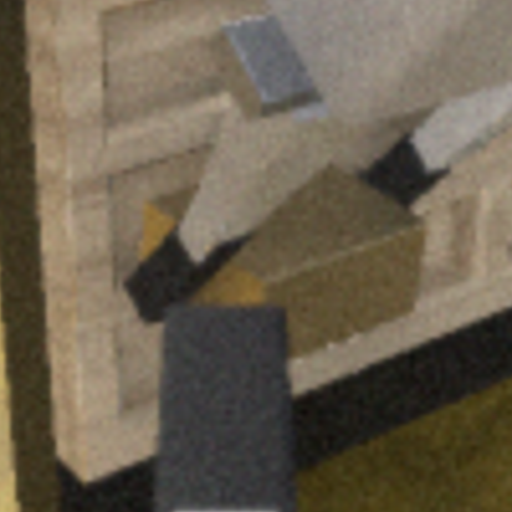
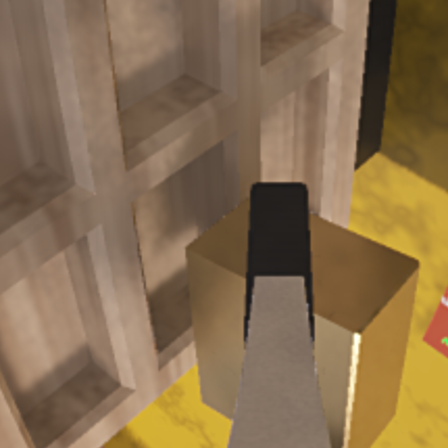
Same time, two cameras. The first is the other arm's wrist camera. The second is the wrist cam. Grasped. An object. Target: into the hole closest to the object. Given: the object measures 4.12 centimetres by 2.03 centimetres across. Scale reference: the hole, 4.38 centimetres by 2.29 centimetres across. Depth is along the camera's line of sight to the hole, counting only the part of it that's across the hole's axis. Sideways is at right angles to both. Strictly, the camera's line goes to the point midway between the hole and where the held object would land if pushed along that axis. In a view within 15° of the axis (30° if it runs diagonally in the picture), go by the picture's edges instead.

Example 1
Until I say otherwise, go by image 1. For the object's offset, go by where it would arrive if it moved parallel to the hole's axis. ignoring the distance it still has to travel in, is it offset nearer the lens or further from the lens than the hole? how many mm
nearer the lens, 4.0 mm
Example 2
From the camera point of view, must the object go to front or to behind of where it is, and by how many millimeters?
To behind, 4.0 mm
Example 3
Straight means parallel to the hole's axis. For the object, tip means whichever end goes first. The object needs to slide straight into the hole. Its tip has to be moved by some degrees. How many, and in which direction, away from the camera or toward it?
5 degrees, away from the camera.
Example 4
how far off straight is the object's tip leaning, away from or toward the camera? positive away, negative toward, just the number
-5°
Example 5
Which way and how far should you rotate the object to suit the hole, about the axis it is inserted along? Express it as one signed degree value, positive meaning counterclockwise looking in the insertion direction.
+4°
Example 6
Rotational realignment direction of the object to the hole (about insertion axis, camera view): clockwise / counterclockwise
counterclockwise
